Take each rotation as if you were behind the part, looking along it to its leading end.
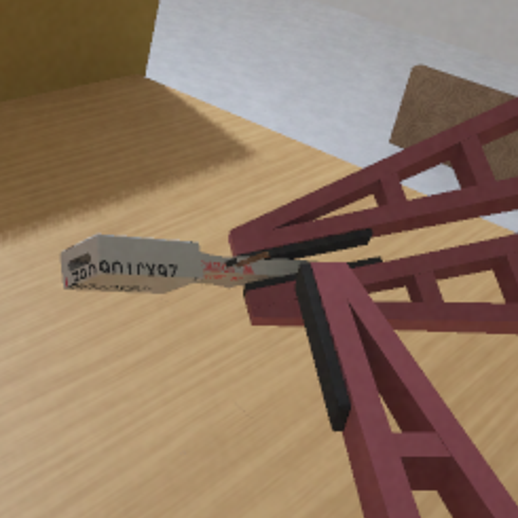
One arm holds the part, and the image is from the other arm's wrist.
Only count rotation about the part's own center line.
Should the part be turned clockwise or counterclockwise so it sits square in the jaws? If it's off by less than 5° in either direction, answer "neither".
Clockwise
